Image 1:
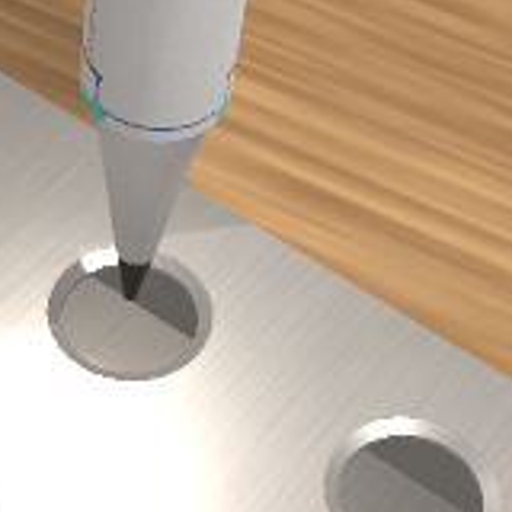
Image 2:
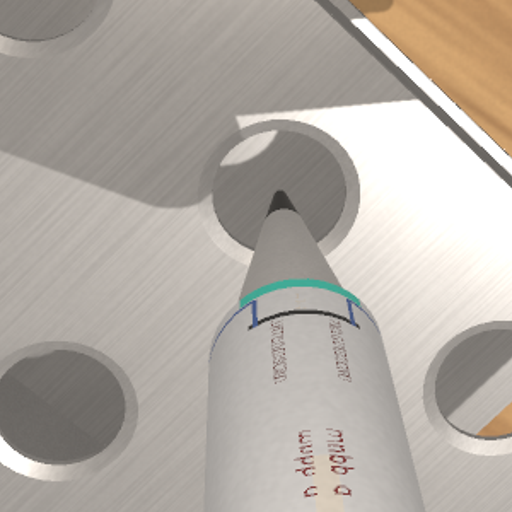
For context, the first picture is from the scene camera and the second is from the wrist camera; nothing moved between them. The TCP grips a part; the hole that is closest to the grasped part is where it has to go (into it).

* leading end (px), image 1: [130, 295]
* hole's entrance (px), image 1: [130, 312]
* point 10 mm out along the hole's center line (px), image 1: [133, 268]
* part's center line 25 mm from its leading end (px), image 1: [144, 179]
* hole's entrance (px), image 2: [279, 196]
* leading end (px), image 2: [280, 196]
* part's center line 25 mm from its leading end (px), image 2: [288, 279]
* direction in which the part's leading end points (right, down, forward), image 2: [-0.14, -0.25, 0.96]
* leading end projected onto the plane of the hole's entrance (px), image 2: [279, 189]
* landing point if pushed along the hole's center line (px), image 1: [129, 306]
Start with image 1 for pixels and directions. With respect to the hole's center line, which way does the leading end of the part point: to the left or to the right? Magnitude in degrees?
2° left
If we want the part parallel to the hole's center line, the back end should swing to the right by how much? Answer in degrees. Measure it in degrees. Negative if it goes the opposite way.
-2
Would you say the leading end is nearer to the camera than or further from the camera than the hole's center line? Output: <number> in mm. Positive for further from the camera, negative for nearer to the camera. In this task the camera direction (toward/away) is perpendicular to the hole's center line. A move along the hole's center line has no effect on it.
1
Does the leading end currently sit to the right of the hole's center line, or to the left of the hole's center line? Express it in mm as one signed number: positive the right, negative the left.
0
